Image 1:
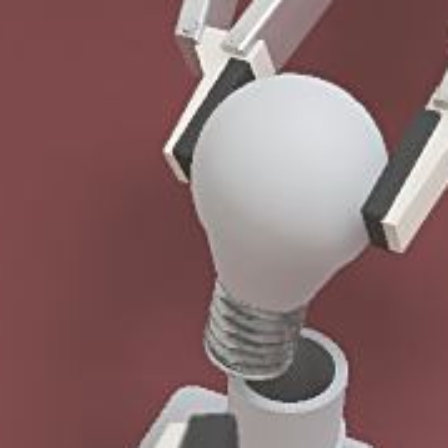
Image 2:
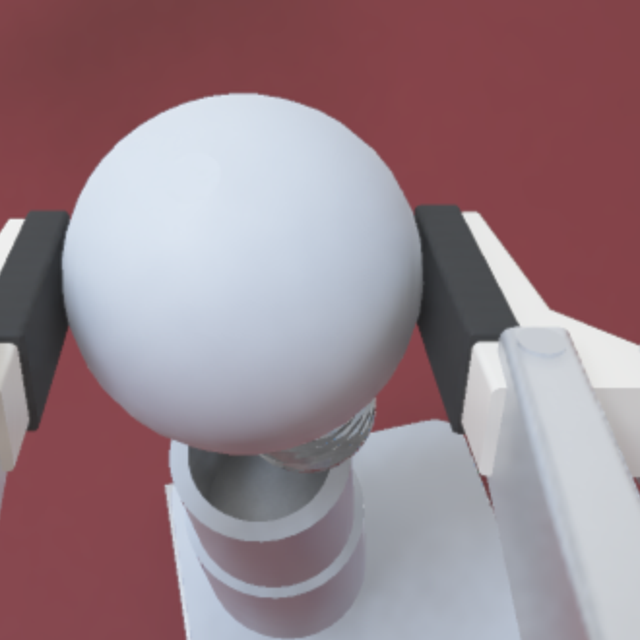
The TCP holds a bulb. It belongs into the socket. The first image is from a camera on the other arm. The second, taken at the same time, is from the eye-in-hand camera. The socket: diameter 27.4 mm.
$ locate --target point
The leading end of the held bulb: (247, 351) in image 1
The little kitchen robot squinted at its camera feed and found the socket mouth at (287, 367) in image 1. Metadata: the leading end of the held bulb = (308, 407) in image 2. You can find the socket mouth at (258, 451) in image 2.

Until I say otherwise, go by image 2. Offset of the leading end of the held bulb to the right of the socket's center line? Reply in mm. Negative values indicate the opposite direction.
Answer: +10.6
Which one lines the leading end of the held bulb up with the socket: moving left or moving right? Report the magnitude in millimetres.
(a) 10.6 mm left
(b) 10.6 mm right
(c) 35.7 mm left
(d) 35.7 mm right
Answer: a
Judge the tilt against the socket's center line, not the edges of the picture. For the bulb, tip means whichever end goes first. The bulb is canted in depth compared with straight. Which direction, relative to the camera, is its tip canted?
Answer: Away from the camera
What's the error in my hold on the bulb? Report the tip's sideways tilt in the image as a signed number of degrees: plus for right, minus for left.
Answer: 7°
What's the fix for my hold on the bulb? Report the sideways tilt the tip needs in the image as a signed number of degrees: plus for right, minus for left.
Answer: -7°
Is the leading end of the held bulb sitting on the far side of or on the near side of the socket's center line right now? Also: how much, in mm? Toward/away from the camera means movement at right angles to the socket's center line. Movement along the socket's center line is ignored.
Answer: 4.5 mm to the far side
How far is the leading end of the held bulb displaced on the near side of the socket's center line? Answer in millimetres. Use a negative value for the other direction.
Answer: -4.5
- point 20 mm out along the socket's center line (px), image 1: (291, 315)
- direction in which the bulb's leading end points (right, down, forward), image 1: [-0.24, 0.66, 0.72]
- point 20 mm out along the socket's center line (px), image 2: (246, 401)
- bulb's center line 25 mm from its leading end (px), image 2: (282, 357)
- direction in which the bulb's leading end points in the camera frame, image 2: [0.29, 0.47, 0.83]
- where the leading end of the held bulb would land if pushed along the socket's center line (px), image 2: (309, 420)
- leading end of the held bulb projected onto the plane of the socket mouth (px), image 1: (247, 364)
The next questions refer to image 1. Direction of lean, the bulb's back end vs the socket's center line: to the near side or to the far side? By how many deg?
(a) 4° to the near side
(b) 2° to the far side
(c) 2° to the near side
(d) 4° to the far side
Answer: d
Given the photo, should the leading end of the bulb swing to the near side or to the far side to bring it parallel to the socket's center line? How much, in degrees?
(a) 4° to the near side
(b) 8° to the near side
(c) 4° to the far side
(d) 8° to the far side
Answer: c
